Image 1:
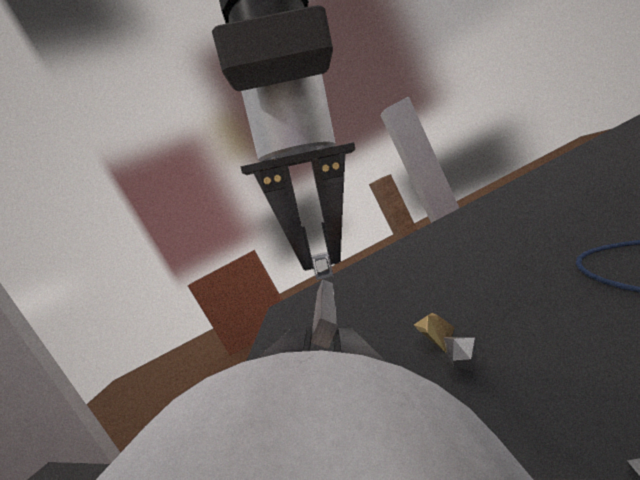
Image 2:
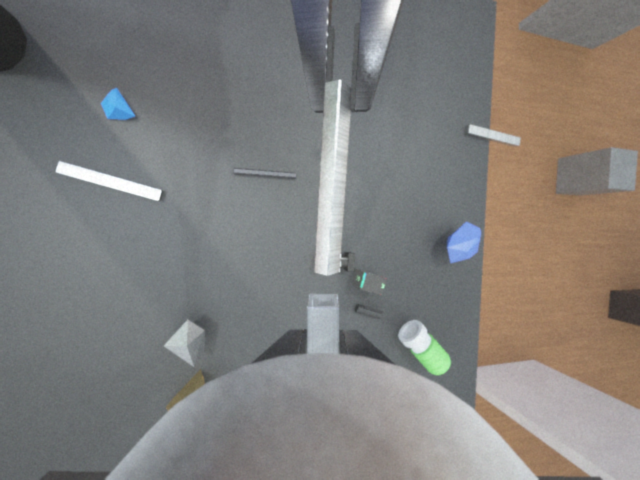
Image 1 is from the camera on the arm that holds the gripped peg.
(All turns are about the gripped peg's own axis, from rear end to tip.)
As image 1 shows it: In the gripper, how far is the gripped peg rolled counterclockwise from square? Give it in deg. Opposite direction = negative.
-20

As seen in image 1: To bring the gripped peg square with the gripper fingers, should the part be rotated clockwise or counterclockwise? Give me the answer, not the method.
counterclockwise

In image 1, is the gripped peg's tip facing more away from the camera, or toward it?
away

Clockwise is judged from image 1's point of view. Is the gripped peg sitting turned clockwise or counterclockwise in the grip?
clockwise
